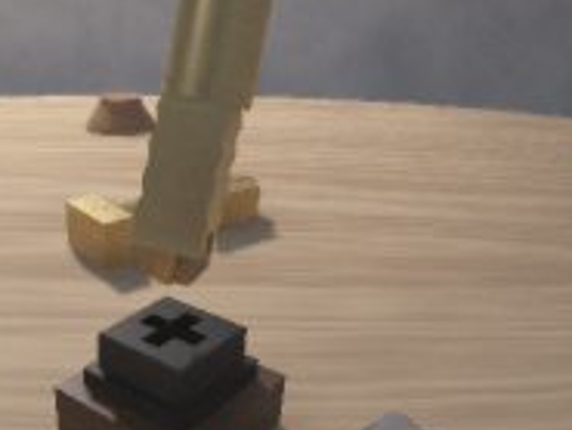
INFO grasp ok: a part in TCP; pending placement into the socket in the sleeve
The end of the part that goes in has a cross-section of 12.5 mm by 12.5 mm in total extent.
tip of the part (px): (167, 279)
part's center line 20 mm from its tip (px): (192, 165)
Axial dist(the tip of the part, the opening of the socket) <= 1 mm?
no
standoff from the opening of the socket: 10.6 mm
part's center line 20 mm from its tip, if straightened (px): (168, 167)
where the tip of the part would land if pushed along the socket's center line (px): (167, 332)
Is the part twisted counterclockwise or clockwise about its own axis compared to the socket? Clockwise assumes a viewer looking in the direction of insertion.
counterclockwise
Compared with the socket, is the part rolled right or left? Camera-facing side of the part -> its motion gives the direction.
right
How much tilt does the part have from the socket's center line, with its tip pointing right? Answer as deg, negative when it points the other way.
-11
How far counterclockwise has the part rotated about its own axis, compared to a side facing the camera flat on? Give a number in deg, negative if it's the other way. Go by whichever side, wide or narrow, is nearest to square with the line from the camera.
-10
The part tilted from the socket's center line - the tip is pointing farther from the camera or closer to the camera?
closer
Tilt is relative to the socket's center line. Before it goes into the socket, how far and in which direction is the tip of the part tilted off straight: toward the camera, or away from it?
13° toward the camera
